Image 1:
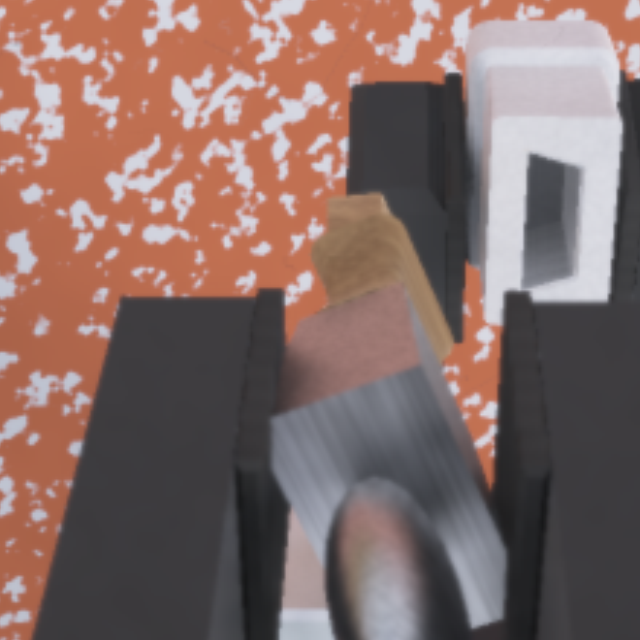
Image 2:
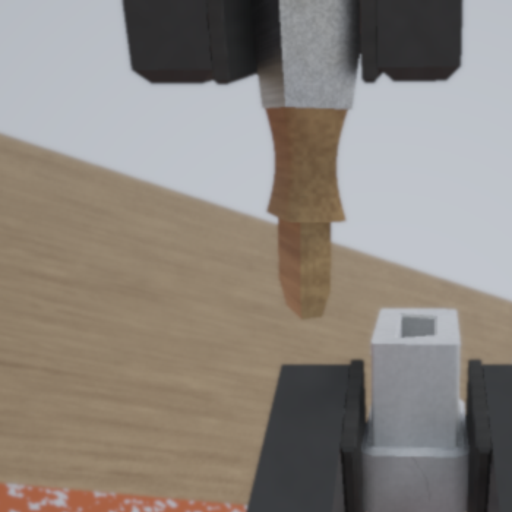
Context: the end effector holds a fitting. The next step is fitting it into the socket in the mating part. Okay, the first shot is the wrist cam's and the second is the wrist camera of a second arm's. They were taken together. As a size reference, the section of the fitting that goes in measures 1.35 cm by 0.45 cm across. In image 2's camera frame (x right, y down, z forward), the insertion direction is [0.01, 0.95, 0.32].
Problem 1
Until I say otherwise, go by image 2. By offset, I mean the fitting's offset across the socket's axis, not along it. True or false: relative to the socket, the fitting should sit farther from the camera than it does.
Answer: False

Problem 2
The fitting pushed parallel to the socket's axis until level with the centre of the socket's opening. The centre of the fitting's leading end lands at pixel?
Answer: (305, 324)

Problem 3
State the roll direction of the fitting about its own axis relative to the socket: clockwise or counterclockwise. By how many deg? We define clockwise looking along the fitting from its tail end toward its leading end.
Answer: Counterclockwise, 22 deg

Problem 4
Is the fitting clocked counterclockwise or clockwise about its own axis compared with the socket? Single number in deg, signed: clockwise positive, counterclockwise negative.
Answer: -22

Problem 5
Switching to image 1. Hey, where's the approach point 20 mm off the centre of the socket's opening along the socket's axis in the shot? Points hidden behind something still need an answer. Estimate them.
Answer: (570, 327)

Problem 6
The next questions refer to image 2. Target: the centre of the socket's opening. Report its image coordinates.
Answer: (417, 324)

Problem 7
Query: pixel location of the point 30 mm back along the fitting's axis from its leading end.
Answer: (304, 81)

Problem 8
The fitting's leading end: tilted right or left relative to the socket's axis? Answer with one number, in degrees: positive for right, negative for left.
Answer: -2

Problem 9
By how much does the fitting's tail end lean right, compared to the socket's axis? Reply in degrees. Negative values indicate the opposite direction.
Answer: 2

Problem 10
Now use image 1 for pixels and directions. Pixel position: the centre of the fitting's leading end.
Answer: (379, 235)

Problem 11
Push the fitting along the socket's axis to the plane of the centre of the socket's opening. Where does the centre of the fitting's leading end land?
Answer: (379, 226)

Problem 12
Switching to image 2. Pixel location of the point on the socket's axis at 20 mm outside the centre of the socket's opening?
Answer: (418, 176)

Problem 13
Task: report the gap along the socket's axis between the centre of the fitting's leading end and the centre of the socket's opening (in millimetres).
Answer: 1.8 mm

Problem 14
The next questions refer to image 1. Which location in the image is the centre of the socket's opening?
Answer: (550, 224)

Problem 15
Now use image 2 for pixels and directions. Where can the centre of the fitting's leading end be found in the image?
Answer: (304, 311)
